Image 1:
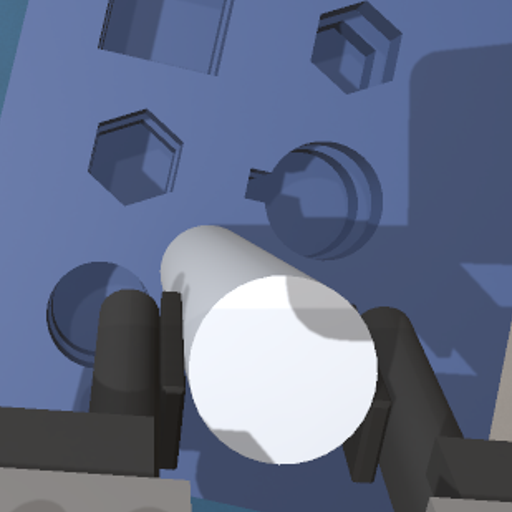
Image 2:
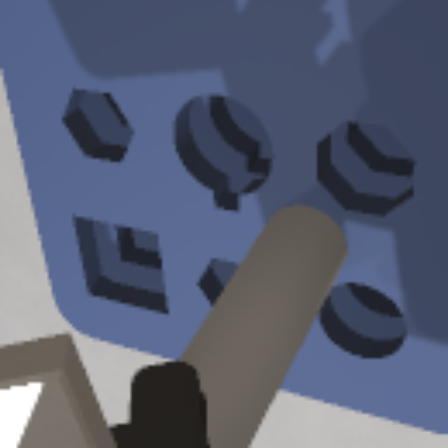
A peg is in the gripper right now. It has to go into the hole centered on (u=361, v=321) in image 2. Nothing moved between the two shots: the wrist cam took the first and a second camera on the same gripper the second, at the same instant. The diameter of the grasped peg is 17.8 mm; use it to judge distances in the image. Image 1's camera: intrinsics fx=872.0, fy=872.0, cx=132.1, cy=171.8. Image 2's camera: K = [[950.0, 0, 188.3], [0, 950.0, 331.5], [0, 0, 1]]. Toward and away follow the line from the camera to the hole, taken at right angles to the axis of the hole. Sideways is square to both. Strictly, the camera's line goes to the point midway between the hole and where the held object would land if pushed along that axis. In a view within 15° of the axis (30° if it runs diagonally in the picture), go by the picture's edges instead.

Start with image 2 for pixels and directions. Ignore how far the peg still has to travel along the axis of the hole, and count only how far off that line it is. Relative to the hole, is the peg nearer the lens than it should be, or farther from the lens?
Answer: Nearer
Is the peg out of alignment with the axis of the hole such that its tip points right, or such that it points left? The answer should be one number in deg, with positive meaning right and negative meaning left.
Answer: -4
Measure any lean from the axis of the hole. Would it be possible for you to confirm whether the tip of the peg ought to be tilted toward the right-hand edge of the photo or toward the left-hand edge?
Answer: It ought to be tilted toward the right-hand edge.
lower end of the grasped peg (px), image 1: (208, 272)
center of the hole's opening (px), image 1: (99, 314)
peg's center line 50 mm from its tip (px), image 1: (242, 317)
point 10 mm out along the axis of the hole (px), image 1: (99, 320)
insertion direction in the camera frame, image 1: [-0.04, 0.07, 1.00]
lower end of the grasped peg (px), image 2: (305, 242)
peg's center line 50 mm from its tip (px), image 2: (211, 404)
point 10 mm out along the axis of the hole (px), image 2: (344, 349)
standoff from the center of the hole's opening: 0.8 mm
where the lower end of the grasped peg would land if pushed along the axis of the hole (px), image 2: (307, 240)
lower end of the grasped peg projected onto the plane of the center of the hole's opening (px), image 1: (207, 272)
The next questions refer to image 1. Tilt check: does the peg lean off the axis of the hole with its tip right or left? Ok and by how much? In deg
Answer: right, 2 deg
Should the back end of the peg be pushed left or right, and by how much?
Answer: Right, 2°
